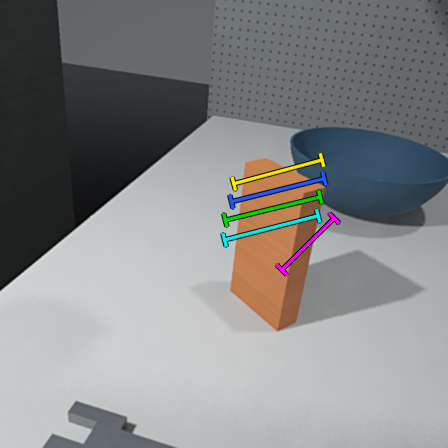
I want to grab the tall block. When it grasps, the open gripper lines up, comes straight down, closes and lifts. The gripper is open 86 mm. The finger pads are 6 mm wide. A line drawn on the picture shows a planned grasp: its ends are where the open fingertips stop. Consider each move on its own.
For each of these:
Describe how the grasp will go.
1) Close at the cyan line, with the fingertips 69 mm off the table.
It's held firmly, and lifts cleanly.
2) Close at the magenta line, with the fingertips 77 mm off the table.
A finger catches its edge, and pushes it aside.
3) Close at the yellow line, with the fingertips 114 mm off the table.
The fingers miss it, and close on air.
